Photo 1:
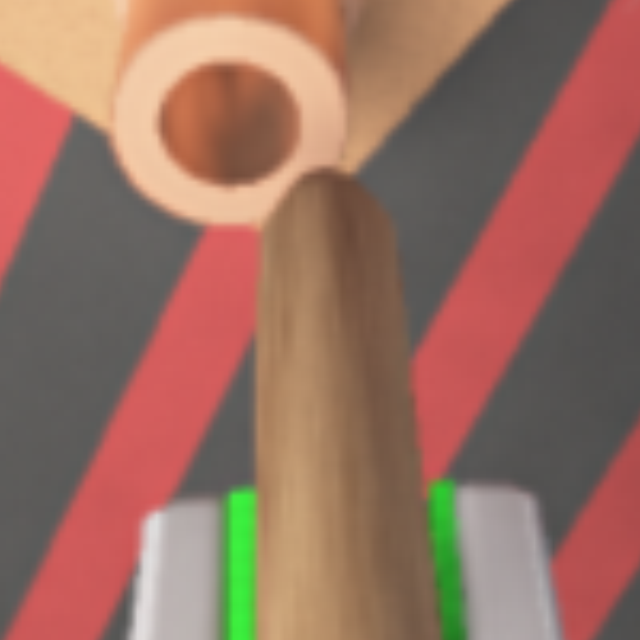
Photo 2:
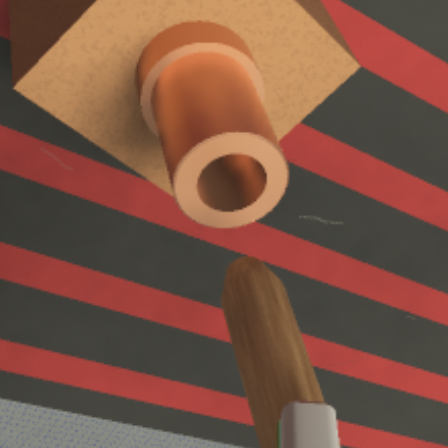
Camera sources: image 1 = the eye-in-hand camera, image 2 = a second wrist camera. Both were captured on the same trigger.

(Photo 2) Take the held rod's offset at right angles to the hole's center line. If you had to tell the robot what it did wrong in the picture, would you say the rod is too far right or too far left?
I'd say it's too far left.

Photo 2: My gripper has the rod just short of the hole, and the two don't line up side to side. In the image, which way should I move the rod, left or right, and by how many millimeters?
Right, 3 mm

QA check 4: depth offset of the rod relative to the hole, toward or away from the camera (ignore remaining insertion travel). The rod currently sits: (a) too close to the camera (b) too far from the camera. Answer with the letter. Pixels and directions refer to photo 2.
b

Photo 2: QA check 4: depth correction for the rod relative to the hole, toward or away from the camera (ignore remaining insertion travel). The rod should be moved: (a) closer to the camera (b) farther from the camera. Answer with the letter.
a
